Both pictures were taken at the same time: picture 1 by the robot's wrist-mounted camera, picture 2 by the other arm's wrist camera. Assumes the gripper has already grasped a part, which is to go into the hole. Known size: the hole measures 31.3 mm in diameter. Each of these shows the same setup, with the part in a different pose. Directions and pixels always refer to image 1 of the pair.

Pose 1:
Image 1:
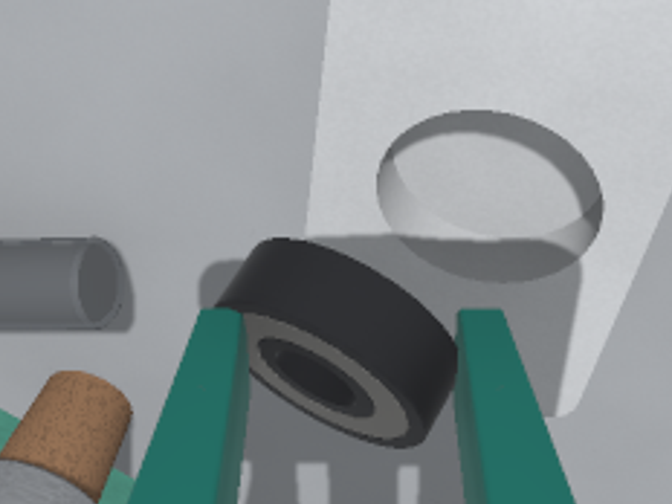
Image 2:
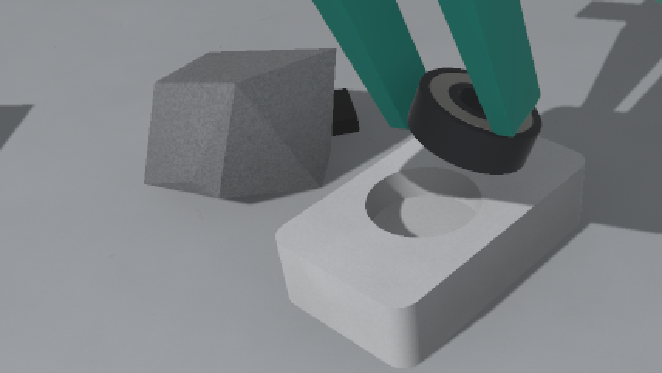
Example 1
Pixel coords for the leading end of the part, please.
x=353, y=316

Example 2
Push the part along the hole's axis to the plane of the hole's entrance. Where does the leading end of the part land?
x=392, y=199

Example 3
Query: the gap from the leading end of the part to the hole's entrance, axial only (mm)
22.8 mm

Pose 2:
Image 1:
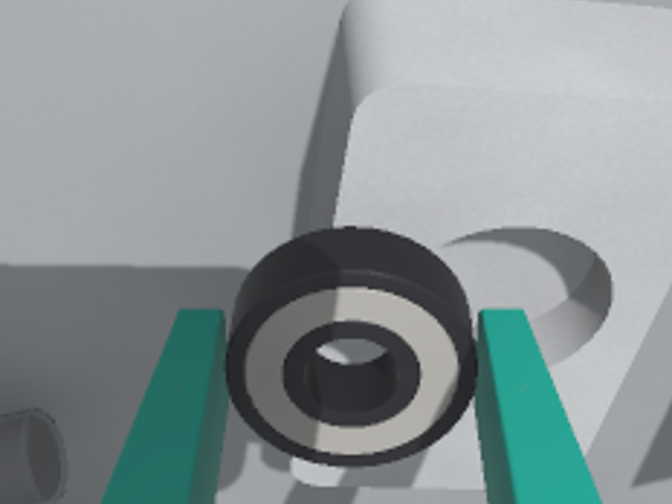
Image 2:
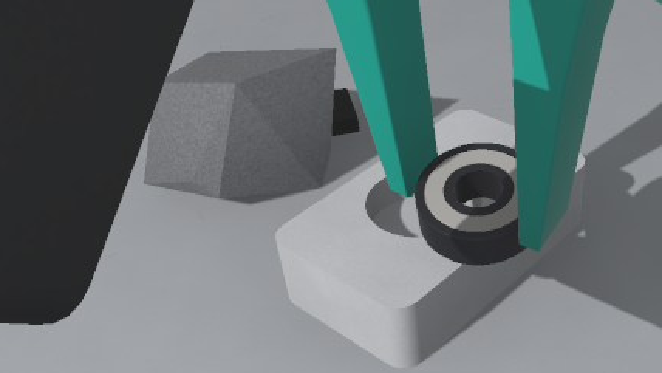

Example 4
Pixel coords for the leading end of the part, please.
x=351, y=328

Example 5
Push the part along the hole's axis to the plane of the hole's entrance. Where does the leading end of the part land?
x=348, y=293

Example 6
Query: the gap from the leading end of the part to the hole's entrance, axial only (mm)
6.2 mm

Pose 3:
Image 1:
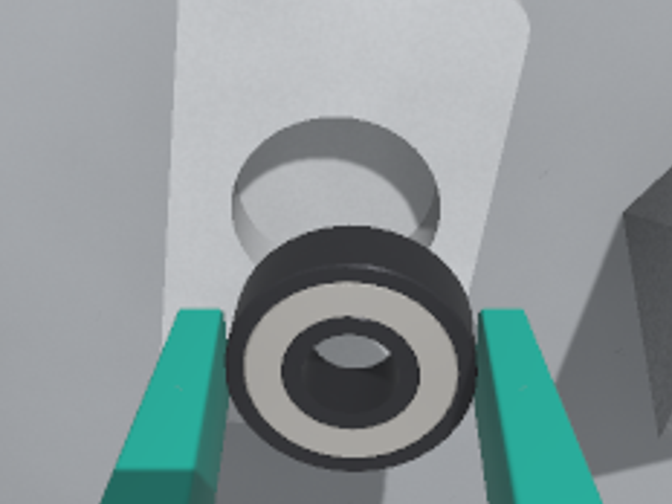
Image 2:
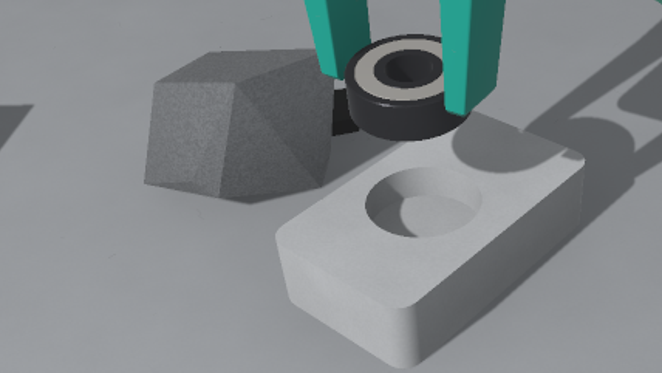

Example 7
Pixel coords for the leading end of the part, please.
x=353, y=331

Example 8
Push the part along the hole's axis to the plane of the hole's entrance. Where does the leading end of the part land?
x=353, y=220

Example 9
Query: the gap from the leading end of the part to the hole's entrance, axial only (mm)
27.9 mm
